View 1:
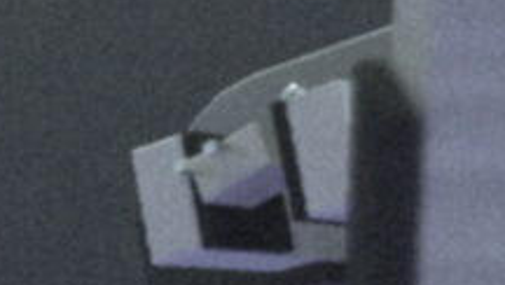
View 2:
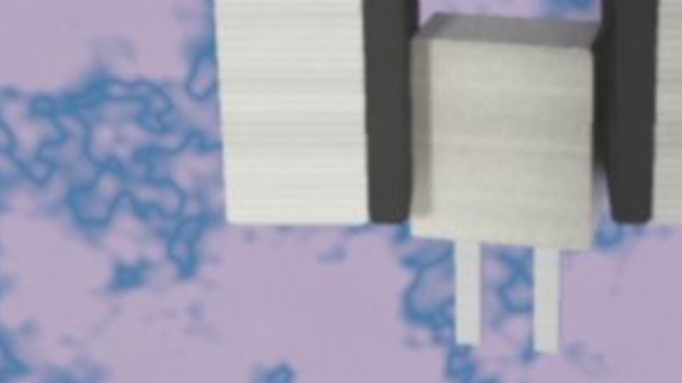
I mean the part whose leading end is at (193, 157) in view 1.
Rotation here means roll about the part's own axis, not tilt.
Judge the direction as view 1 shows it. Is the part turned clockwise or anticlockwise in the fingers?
anticlockwise
